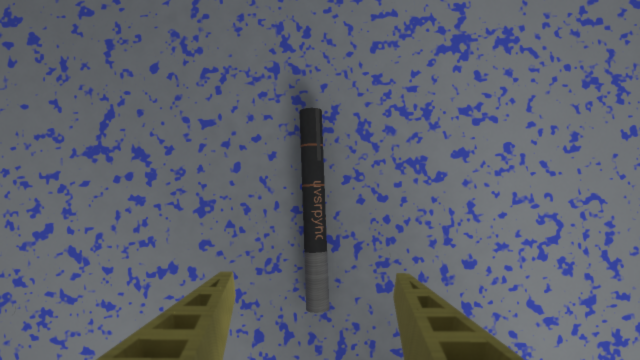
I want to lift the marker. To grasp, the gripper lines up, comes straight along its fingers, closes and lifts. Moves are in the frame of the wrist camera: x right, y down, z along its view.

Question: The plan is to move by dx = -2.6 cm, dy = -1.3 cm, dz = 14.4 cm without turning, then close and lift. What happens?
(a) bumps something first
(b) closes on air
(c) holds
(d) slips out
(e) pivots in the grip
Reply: a
